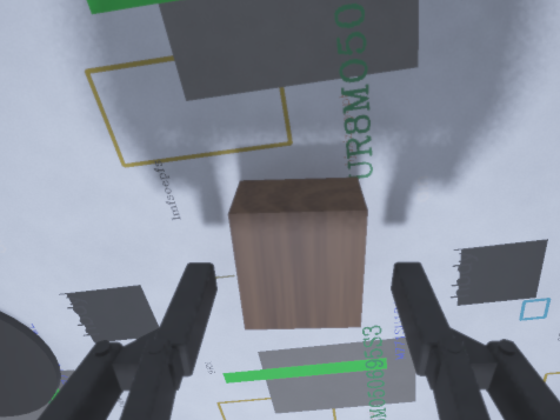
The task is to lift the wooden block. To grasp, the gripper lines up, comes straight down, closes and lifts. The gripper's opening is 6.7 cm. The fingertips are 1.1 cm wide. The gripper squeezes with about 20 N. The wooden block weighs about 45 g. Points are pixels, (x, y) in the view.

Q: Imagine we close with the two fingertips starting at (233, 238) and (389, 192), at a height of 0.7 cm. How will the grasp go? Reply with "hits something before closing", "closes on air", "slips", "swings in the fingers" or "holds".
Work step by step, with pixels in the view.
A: Way in: clear.
The fingers overlap it by 2.1 cm from their tips.
Width at the pads: 5.3 cm
Once gripped, the pads press on it about 15° from head-on.
Weight: about 45 g
Center of mass: (300, 254), 1.3 cm horizontally from the middle of where it's gripped
The pads can hold that.
Answer: holds
